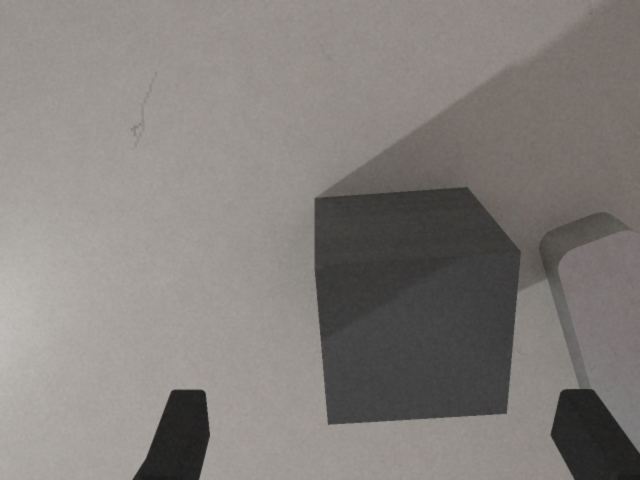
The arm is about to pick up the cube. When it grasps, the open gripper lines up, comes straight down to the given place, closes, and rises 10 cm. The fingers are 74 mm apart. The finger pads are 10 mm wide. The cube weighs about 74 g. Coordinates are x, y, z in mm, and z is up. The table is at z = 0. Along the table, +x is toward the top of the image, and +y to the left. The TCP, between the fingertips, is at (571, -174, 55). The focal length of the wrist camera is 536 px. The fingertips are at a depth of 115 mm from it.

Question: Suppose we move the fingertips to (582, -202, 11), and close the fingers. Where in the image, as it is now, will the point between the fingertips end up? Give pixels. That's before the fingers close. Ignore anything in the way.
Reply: (465, 274)

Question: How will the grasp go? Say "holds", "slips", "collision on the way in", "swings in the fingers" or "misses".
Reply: collision on the way in
